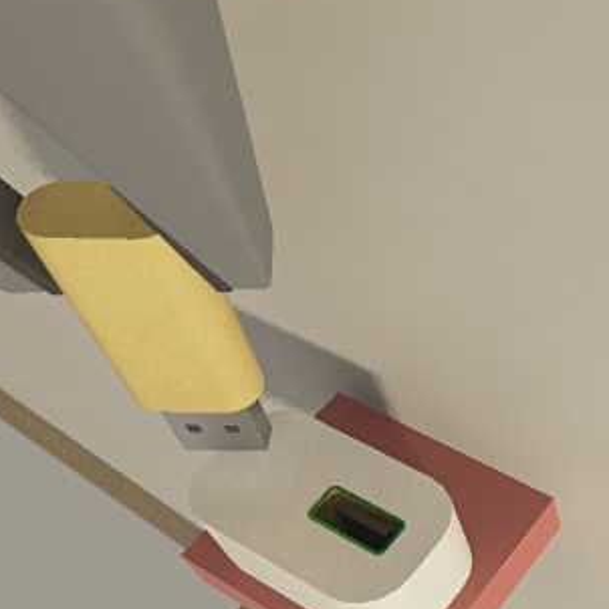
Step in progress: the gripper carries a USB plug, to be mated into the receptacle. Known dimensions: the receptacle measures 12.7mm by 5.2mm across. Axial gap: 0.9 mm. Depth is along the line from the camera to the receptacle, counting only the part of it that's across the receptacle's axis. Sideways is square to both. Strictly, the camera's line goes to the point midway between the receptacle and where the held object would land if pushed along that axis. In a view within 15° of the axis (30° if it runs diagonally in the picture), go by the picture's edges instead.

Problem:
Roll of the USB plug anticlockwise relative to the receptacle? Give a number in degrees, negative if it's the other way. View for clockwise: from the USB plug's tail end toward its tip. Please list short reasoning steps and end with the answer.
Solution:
Across its tip, its midline runs from (187, 438) to (270, 439)
Matched to the receptacle, that would run from (198, 420) to (260, 457)
So it's rolled about 33° anticlockwise
Answer: 33
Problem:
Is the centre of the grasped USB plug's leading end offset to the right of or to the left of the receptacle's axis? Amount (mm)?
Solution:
8.9 mm left
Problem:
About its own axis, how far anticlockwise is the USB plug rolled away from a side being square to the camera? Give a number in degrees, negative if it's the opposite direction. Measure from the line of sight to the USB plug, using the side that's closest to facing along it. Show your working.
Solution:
Across its tip, its midline runs from (187, 438) to (270, 439)
Square to the camera, that would run from (189, 456) to (267, 421)
So it's rolled about 33° clockwise
Answer: -33
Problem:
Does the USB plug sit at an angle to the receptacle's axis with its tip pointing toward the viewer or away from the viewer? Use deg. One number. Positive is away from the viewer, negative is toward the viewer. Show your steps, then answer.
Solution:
Tip at (229, 438)
30 mm back along its center line: (147, 293)
If it were straight, that would be at (123, 284)
The difference has a component of 17.0 px toward the viewer
At about 5.38 px/mm, that's 17.0 / 5.38 = 3.2 mm
Its tail end leans asin(3.2 / 30) = 6° that way, so its tip points away from the viewer
Answer: 6
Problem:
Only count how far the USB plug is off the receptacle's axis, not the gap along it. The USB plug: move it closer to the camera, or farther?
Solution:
Closer
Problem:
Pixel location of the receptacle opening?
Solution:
(356, 519)
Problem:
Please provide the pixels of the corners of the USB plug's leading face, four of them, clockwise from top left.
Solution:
(190, 425), (273, 426), (268, 452), (184, 451)
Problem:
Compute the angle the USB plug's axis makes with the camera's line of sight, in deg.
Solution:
39
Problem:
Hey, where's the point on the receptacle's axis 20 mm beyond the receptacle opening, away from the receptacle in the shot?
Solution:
(305, 428)
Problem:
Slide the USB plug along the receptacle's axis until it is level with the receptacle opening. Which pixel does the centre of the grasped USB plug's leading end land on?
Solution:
(231, 442)
